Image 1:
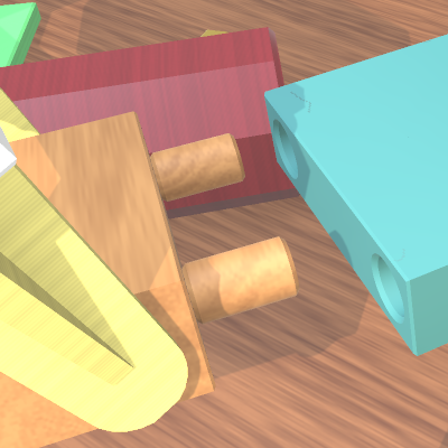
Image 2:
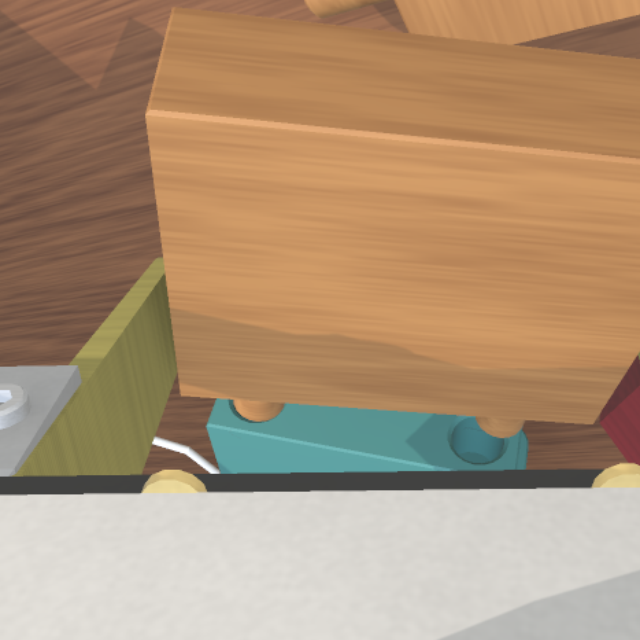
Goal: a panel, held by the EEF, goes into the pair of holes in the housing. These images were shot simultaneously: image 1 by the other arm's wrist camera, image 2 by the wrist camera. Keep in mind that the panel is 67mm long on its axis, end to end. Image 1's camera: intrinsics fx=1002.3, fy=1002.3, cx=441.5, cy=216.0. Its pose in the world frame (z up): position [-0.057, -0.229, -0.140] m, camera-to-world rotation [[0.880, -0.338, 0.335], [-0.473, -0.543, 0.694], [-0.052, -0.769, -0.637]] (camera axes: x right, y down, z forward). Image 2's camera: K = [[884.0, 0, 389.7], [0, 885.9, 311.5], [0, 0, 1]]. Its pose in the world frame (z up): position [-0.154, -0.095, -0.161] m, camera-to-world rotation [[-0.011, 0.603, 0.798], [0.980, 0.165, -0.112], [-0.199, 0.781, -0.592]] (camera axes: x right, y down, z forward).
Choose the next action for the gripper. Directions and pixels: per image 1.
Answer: Tilt the panel's back end 4° down in the image and 5° closer to the camera, pivoting on its leading end. Turn it 11° clockwise, as seen from its back end. Move the panel 4.7 mm down in the image. Then guide it straight in.
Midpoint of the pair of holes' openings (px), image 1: (331,212)
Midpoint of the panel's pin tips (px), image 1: (262,204)
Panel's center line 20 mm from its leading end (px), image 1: (128,242)
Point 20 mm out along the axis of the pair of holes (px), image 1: (207,258)
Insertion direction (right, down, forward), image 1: [0.88, -0.34, 0.34]
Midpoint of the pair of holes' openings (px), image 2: (366,416)
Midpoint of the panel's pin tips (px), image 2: (380,408)
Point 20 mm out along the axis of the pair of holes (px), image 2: (365,351)
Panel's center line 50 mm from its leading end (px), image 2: (430,198)
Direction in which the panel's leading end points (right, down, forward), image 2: [-0.13, 0.58, 0.80]
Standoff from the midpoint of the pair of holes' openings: 9.5 mm
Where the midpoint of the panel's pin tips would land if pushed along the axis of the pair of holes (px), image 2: (380,437)
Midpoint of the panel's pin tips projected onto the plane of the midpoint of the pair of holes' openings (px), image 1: (320,183)
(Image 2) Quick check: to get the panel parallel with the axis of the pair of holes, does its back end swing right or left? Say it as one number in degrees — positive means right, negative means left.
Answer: -7
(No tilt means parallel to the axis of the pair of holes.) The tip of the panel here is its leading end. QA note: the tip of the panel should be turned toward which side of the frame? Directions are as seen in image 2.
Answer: Right
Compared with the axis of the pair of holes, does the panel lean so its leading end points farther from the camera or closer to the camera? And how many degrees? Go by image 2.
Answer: Farther, 1°
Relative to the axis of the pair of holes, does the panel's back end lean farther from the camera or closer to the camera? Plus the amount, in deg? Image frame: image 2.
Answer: Closer, 1°
